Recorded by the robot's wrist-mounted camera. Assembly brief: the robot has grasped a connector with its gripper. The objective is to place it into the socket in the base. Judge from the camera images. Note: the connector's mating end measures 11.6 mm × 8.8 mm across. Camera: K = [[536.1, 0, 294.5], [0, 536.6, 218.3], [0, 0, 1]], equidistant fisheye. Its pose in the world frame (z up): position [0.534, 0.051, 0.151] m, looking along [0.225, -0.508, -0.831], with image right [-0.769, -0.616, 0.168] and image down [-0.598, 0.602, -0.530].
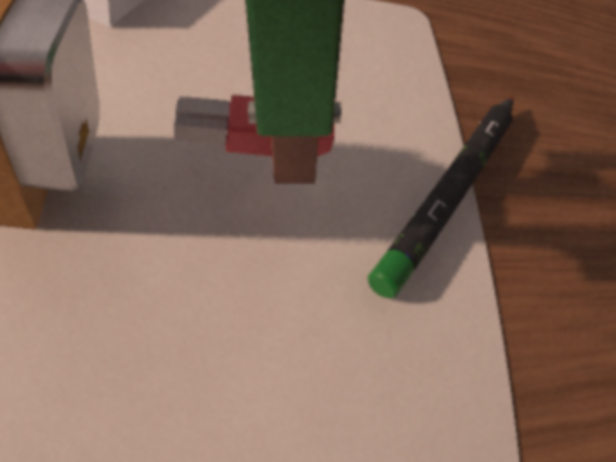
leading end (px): [176, 117]
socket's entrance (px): [83, 139]
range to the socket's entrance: 16.3 cm
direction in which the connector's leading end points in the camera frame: [-0.99, -0.09, -0.14]
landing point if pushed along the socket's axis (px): [83, 110]
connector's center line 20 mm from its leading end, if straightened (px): [245, 124]

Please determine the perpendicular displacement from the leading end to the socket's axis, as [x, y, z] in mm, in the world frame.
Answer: [-2.9, 3.6, -7.4]

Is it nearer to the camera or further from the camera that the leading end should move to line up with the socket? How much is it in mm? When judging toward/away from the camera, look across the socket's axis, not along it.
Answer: 2.6 mm further

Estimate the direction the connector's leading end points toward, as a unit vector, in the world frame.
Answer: [0.78, 0.63, 0.00]

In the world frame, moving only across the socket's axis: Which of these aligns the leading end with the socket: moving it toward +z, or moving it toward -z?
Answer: -z

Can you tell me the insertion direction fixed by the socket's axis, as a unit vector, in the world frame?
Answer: [0.78, 0.63, 0.00]
